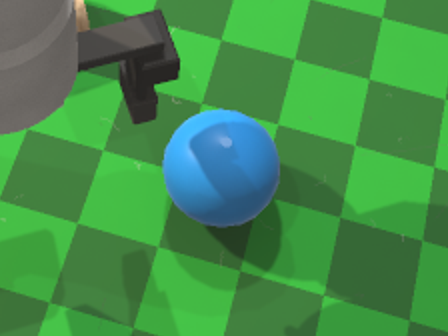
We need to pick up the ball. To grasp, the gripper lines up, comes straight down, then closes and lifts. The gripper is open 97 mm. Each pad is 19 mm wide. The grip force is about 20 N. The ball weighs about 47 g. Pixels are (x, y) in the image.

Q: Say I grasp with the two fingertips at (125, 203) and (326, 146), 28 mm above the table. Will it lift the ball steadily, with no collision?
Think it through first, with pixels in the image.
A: Way in: clear.
The fingers overlap it by 25 mm from their tips.
Width at the pads: 53 mm
Once gripped, the pads press on it about 10° from head-on.
Weight: about 47 g
Center of mass: (221, 167), 5 mm horizontally from the middle of where it's gripped
The pads can hold that.
Answer: Yes
